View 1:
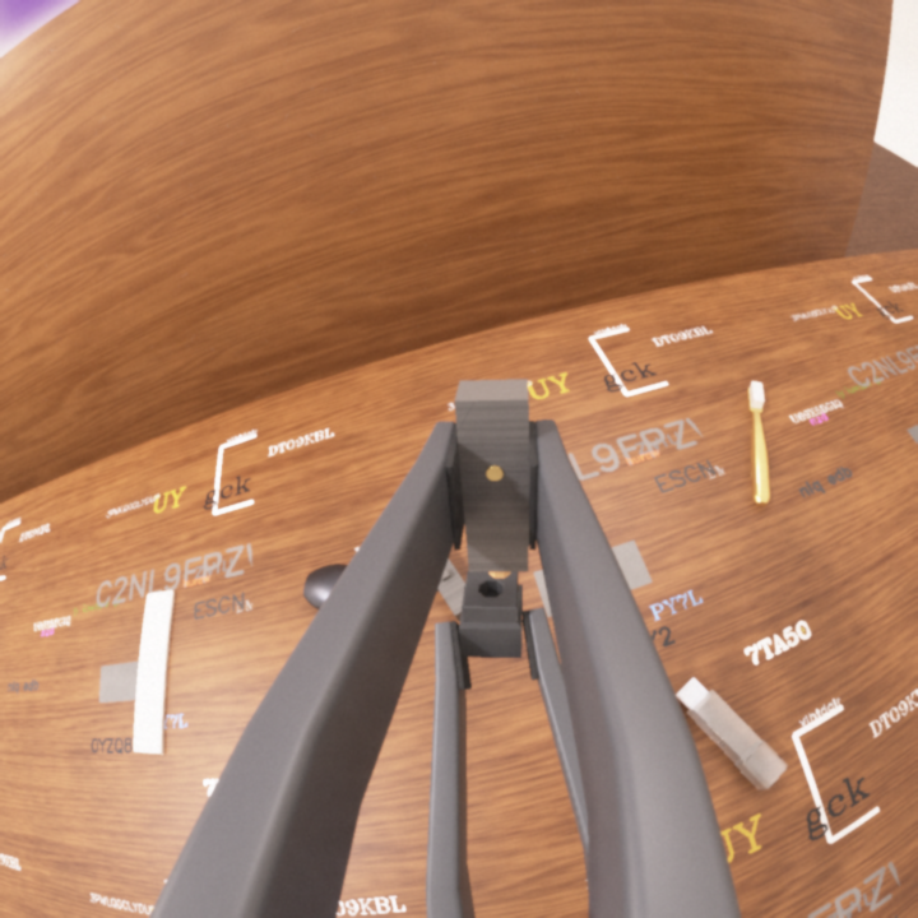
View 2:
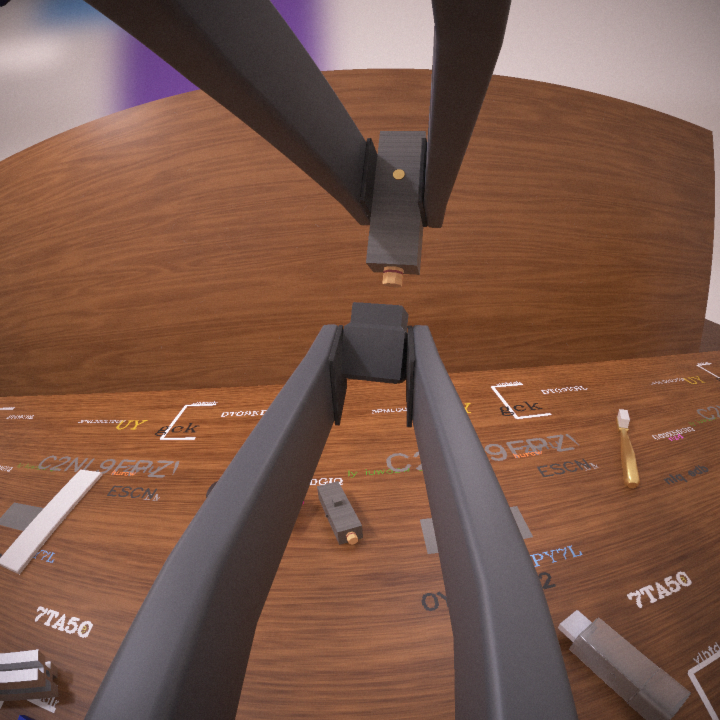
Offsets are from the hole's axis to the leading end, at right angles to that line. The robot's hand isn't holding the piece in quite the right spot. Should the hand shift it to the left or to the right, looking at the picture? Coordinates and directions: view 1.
It should shift it to the left.
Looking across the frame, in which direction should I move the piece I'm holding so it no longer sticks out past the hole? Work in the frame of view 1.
To the left.
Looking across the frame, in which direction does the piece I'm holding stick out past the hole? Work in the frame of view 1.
To the right.
